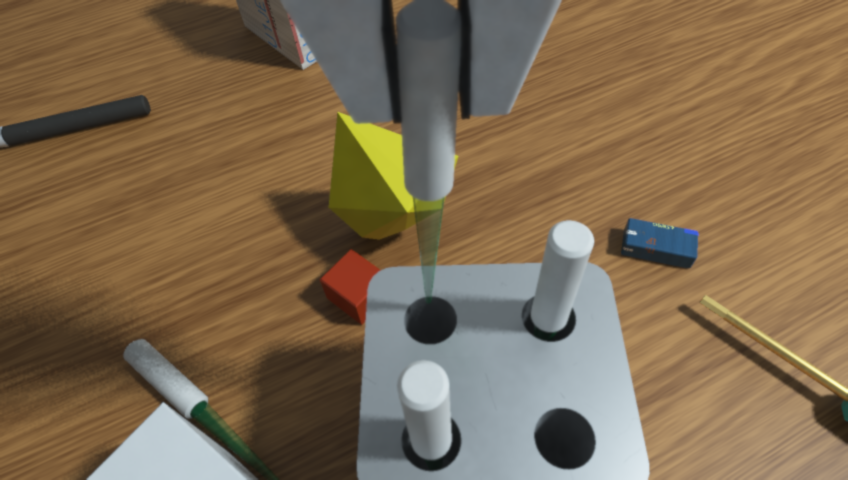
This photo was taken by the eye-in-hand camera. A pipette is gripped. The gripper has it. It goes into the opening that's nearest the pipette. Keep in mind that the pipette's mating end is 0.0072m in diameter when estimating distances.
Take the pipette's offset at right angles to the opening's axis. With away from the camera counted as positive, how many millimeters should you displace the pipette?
-3.6 mm
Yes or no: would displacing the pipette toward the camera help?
Yes
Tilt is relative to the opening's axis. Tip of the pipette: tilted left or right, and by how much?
Left by 3°
